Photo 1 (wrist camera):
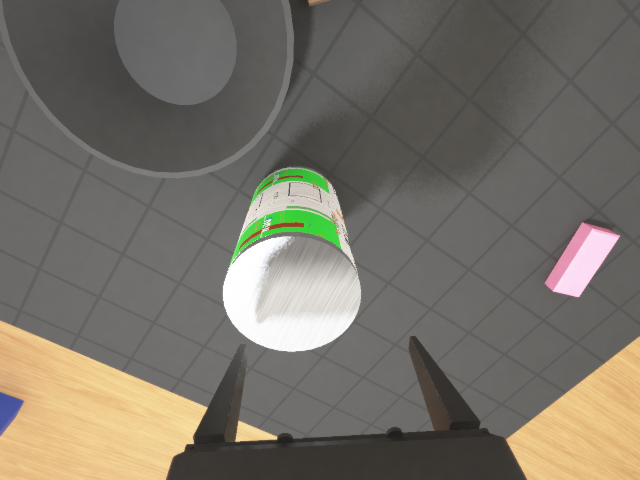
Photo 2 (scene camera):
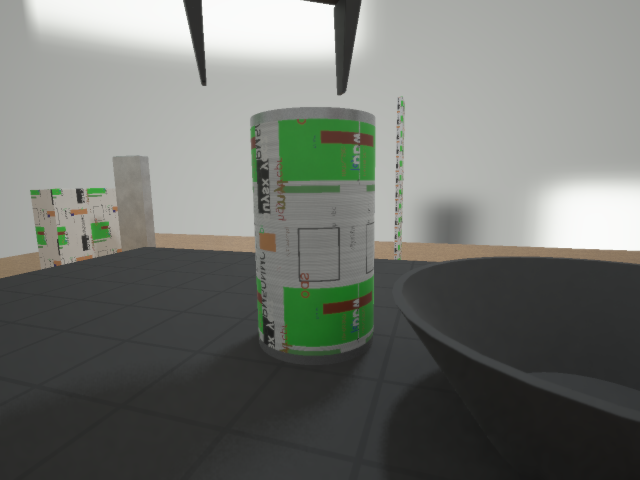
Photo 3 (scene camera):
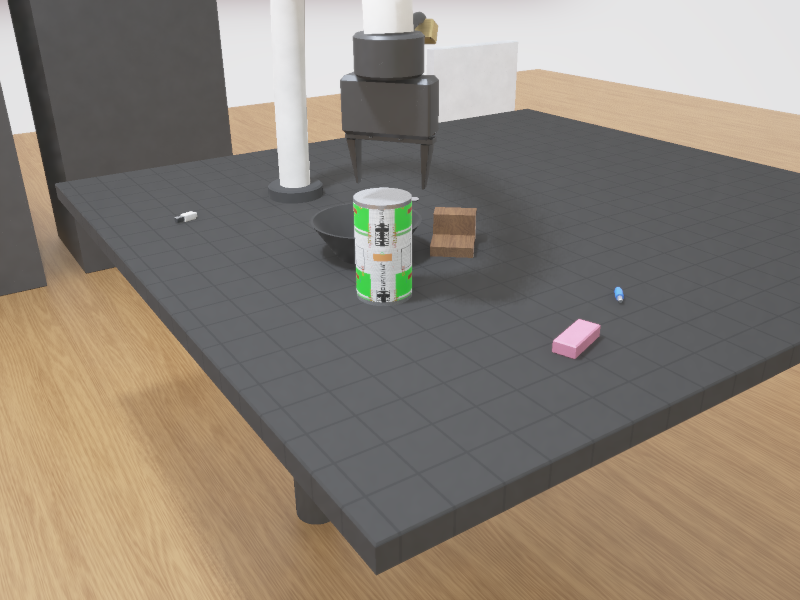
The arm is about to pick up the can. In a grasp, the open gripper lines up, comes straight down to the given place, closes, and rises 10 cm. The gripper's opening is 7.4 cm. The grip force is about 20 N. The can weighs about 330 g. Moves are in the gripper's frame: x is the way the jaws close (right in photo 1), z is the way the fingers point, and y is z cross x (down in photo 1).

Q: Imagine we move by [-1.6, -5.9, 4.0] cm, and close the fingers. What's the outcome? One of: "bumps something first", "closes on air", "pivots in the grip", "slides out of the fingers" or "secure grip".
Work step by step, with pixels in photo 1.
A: Open fingertips: [212, 197] and [366, 192]
Their height above the table: 10.0 cm
Way in: clear.
Between the pads: nothing. They close 0.7 cm to the side of it.
Answer: closes on air
